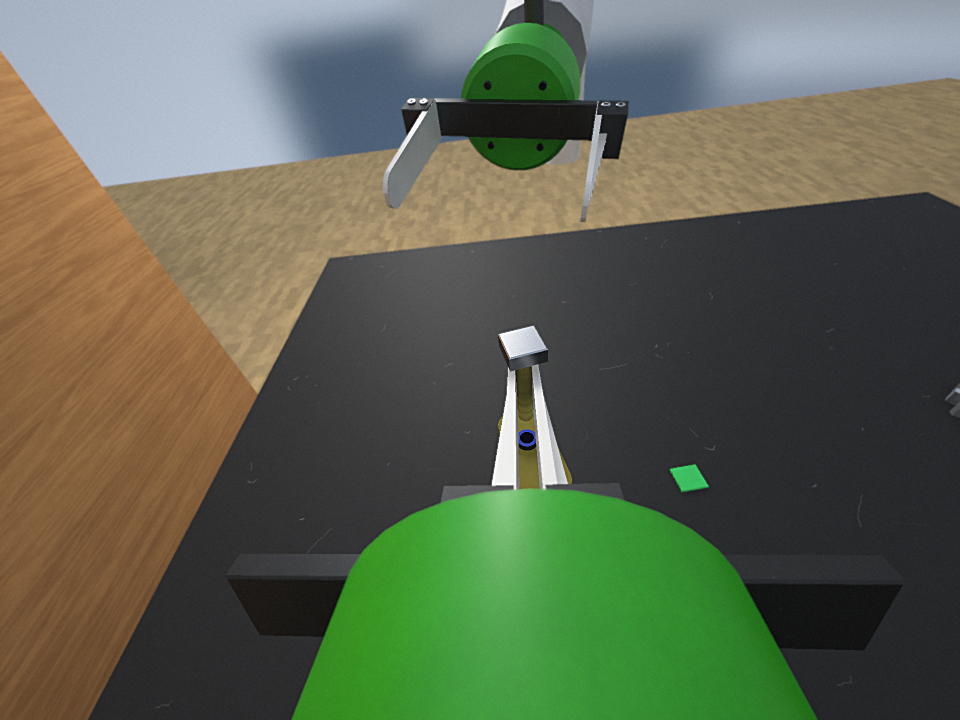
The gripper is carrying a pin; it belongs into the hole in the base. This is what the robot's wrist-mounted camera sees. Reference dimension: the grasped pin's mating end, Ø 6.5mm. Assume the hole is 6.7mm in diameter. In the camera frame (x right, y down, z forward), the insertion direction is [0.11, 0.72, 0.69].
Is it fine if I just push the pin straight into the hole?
Yes. It's lined up and straight, so guide it straight in.
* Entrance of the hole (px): (526, 437)
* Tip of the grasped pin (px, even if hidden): (525, 416)
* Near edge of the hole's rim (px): (527, 443)
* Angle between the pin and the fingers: 73 degrees
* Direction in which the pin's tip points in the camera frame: [0.11, 0.72, 0.69]
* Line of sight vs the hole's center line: 35 degrees
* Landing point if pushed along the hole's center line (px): (526, 437)
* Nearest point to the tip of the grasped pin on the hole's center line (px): (525, 416)
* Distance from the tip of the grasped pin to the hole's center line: 0 mm
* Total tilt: 0 degrees
